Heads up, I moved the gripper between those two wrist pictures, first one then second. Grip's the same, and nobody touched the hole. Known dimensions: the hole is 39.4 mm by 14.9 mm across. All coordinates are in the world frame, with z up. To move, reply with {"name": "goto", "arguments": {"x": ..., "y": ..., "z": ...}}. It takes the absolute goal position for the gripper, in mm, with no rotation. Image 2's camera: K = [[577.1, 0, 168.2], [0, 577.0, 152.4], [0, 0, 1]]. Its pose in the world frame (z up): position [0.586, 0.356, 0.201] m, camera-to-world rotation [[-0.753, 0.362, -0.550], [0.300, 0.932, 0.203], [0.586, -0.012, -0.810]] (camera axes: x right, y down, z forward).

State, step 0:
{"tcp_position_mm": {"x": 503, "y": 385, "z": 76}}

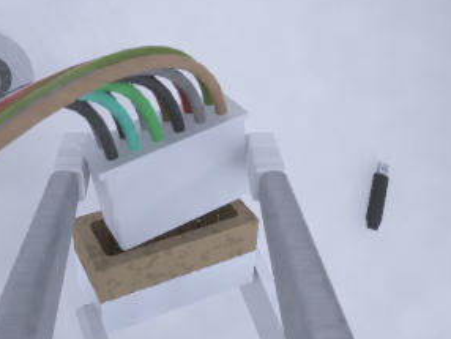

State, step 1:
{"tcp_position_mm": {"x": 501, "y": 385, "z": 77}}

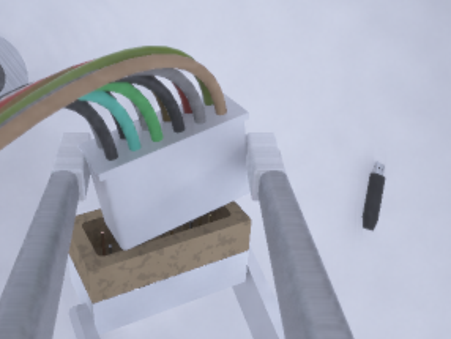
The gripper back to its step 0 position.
{"name": "goto", "arguments": {"x": 503, "y": 385, "z": 76}}
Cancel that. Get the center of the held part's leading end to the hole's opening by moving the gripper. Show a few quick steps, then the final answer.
Now at {"x": 501, "y": 385, "z": 77}
Move by {"x": 5, "y": 2, "z": -4}
x: 501 + 5 = 506
y: 385 + 2 = 387
z: 77 - 4 = 73
Final answer: {"name": "goto", "arguments": {"x": 506, "y": 387, "z": 73}}
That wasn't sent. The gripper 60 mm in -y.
{"name": "goto", "arguments": {"x": 501, "y": 325, "z": 77}}
